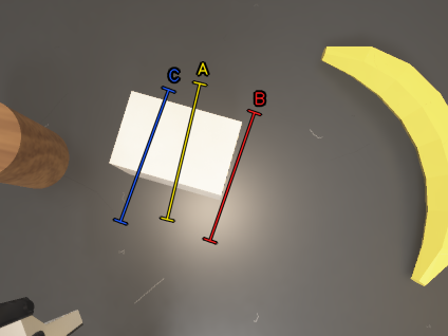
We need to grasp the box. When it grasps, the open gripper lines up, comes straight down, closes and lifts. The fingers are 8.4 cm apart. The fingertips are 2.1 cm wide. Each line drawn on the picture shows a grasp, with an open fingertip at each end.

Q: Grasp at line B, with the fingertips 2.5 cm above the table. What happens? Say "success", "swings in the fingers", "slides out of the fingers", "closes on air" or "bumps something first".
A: success
